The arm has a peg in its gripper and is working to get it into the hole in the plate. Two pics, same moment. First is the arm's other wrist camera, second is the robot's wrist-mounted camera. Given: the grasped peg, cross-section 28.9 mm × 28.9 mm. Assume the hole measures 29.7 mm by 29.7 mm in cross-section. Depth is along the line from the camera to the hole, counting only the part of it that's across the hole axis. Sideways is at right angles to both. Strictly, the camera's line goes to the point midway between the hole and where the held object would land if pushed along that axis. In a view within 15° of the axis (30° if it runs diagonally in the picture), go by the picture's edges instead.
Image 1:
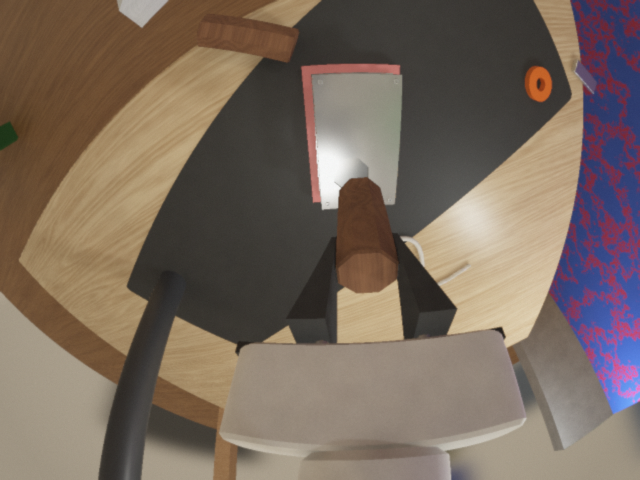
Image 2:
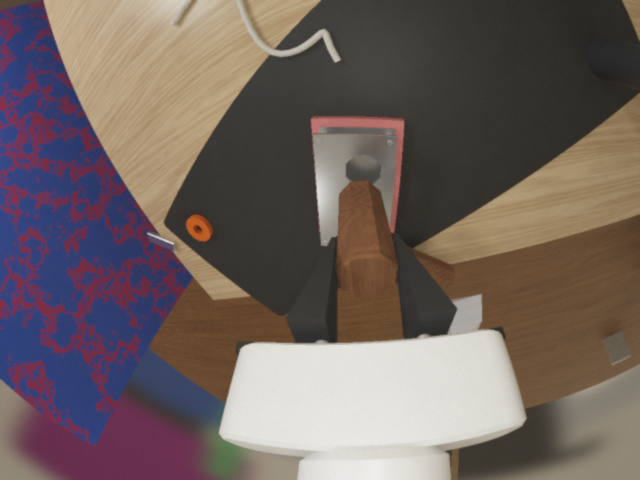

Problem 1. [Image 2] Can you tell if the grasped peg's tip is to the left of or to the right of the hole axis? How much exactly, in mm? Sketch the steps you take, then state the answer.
Tip at [360, 198], hole at [363, 171]
Gap along the axis ≈ 42.1 mm
Pushed straight in, it lands at [363, 175]
Its miss has a component of 1.3 px to the right
Scale that way ≈ 1.19 px/mm
Offset = 1.3 / 1.19 = 1.1 mm
Answer: right, 1.1 mm
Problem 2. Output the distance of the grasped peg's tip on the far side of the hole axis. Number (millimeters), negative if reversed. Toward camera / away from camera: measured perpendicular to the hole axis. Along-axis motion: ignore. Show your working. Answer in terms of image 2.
Image 2: tip at [360, 198], hole at [363, 171]
Image 1: tip at [359, 195], hole at [351, 174]
Let g be the gap along the axis, d the offset away from image 2's camera, and s the offset to the right in image 2
s ≈ 1.1 mm
In image 2 it looks 19.3 mm out along the axis: 0.39 g + 0.92 d - 0.01 s = 19.3
In image 1 it looks 15.7 mm out along the axis: 0.44 g - 0.8 d - 0.4 s = 15.7
Solving: g = 42.3 mm, d = 3.1 mm
Answer: 3.1
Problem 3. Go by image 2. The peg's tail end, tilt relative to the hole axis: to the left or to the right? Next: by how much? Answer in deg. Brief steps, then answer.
Tip at [360, 198]
50 mm back along its center line: [364, 243]
If it were straight, that would be at [352, 242]
The difference has a component of 11.9 px to the right
At about 1.82 px/mm, that's 11.9 / 1.82 = 6.5 mm
Its tail end leans asin(6.5 / 50) = 7° that way, so its tip points to the left
Answer: right, 7°
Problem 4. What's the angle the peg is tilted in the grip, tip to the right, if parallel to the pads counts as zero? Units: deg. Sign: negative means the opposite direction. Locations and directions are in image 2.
0
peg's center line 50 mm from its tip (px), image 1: [364, 239]
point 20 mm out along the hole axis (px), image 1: [355, 185]
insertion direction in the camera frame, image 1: [-0.06, -0.62, 0.78]
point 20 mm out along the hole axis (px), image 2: [361, 181]
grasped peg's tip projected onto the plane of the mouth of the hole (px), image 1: [350, 171]
